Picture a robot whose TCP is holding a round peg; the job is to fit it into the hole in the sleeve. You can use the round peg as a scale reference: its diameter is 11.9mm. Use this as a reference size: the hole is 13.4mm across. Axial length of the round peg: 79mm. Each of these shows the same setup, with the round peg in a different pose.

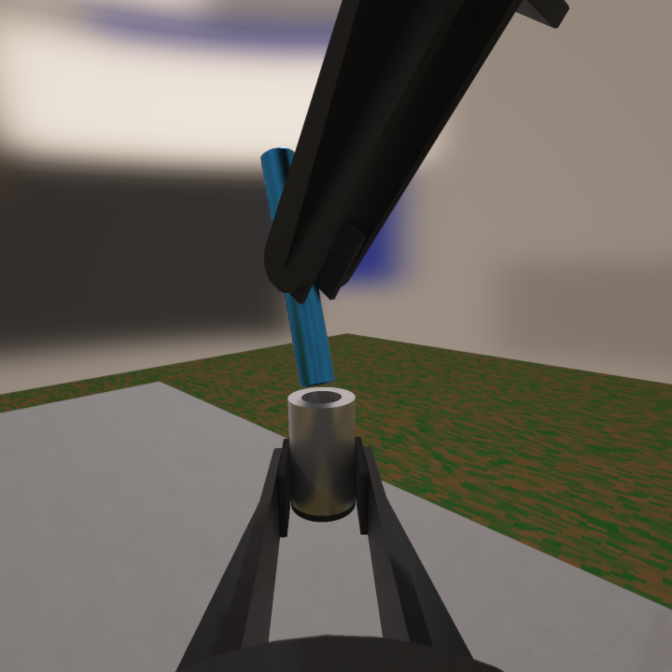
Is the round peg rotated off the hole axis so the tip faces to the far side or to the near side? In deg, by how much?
near side, 12°
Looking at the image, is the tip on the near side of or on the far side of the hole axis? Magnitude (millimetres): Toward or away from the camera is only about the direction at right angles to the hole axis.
far side, 2.2 mm
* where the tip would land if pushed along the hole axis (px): [318, 395]

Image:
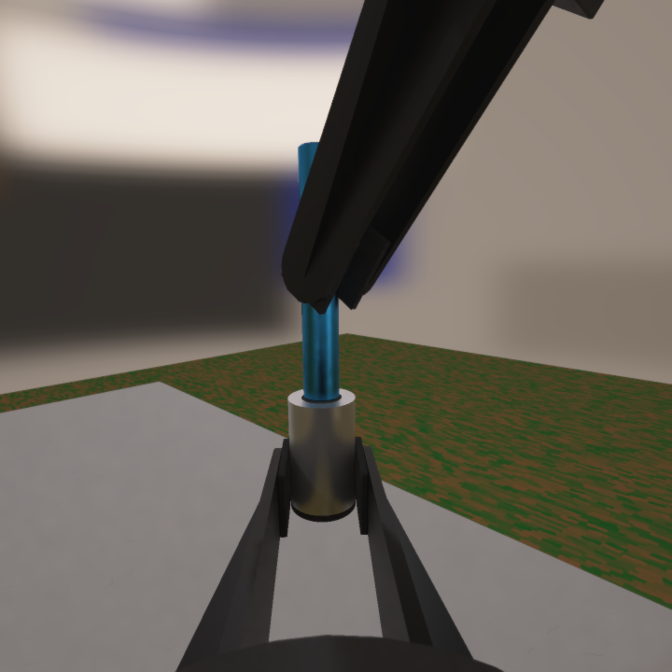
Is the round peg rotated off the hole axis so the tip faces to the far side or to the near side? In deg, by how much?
0°
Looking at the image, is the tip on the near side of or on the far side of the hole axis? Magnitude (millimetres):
0.0 mm
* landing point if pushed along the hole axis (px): [321, 397]

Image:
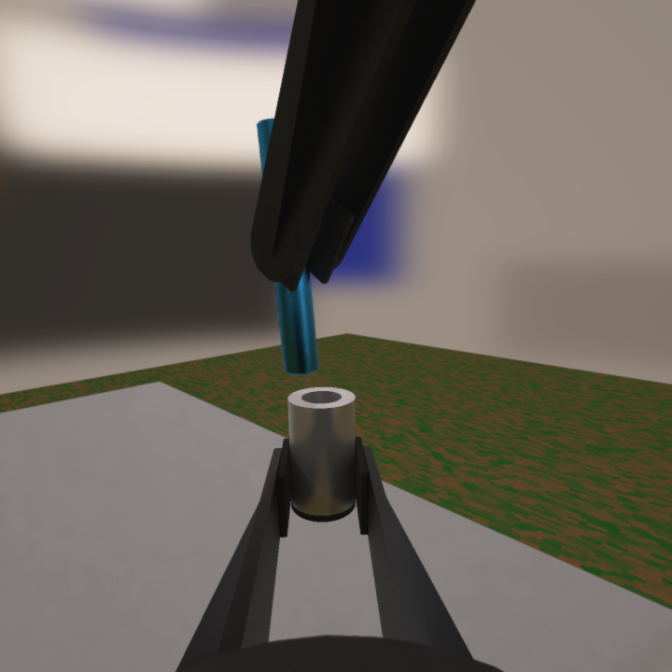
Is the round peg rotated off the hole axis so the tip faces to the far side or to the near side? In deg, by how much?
far side, 5°
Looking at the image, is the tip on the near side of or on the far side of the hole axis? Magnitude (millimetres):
far side, 7.3 mm
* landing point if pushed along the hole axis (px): [302, 390]

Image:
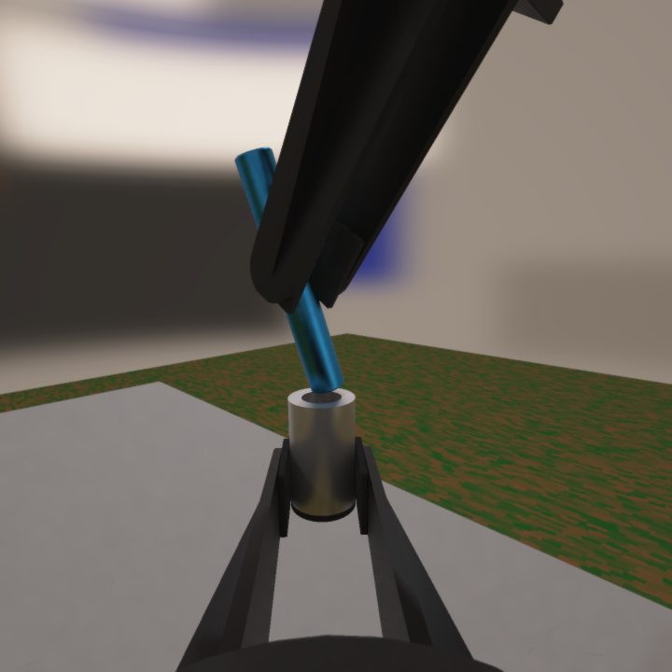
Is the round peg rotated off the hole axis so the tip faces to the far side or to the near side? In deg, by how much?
far side, 4°
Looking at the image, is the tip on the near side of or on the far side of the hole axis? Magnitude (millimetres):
far side, 6.0 mm
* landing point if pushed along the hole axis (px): [328, 391]

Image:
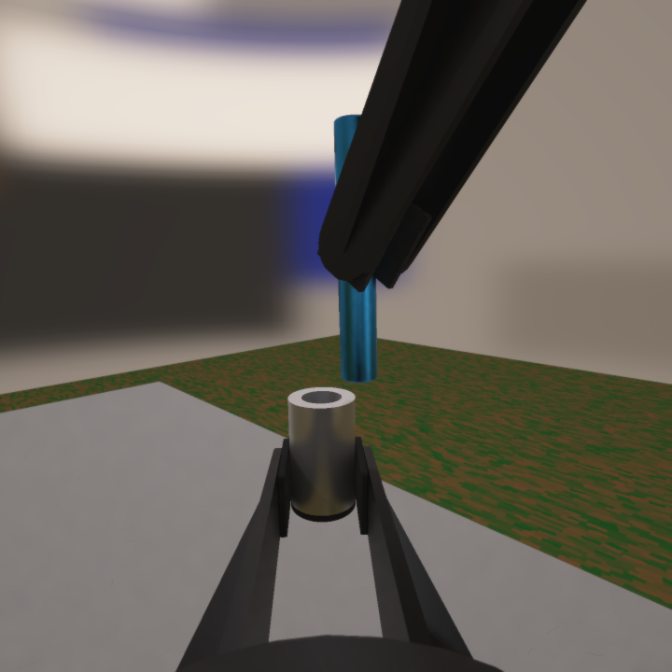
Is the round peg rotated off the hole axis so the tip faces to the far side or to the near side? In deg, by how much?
far side, 1°
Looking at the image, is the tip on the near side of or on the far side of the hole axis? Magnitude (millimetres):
near side, 1.6 mm
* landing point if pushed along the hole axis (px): [359, 398]

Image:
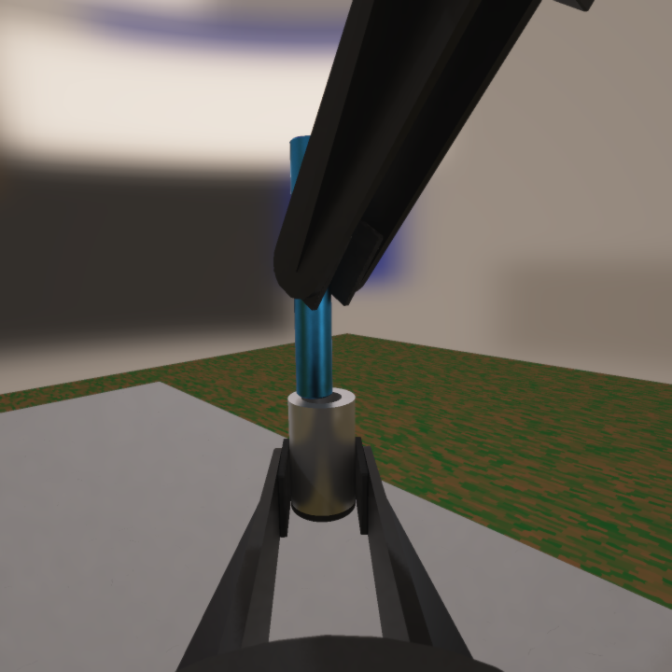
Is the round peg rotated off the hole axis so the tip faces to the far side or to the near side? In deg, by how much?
0°
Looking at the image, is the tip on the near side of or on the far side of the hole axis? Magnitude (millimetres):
near side, 1.4 mm
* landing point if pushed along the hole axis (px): [314, 398]

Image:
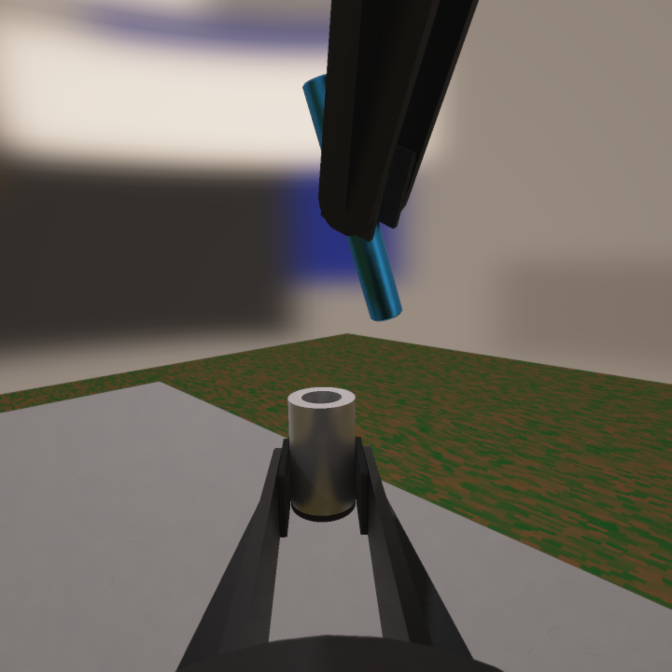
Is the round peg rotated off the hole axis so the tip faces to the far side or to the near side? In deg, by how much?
far side, 11°
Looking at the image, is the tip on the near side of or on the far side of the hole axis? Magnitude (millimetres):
far side, 18.6 mm
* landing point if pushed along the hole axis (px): [386, 381]

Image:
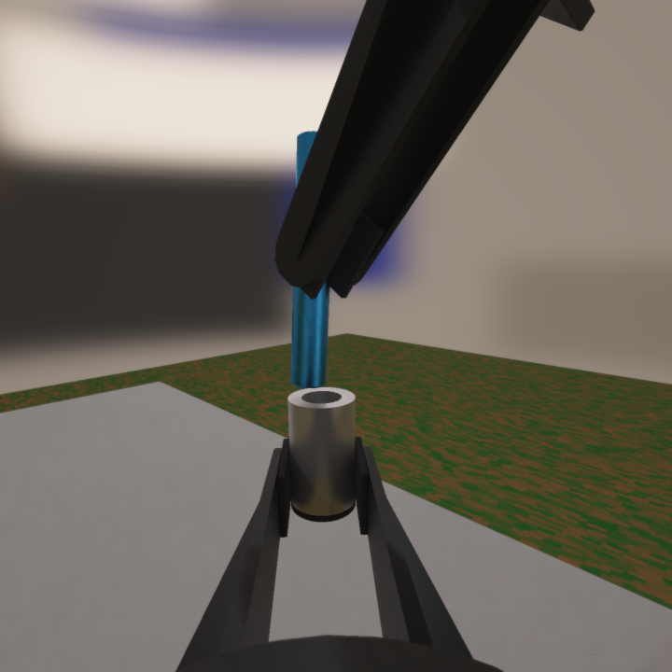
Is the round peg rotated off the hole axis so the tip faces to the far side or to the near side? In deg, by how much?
near side, 3°
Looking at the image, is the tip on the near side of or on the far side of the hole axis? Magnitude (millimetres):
far side, 1.0 mm
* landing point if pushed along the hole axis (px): [308, 396]
